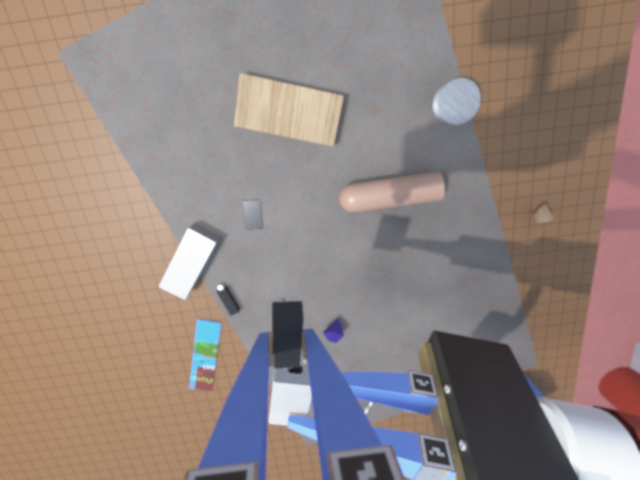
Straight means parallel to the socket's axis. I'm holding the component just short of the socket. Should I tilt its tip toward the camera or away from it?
Toward the camera.
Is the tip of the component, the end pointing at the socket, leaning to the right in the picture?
Yes
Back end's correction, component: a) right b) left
a
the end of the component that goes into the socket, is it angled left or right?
right
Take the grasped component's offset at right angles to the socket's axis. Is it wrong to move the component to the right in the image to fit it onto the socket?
No
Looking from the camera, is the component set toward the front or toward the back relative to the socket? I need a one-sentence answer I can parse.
It is set toward the front.
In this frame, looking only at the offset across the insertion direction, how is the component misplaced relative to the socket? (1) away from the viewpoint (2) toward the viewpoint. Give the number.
2
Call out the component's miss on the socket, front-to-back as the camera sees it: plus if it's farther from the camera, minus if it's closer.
-15.0 mm
